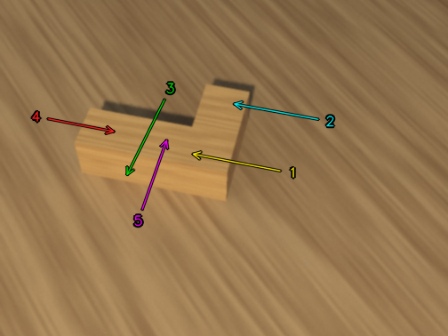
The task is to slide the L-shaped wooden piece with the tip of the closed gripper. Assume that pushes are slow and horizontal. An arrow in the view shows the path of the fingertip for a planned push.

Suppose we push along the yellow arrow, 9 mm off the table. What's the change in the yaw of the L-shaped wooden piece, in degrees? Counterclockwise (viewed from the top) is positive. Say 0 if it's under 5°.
0
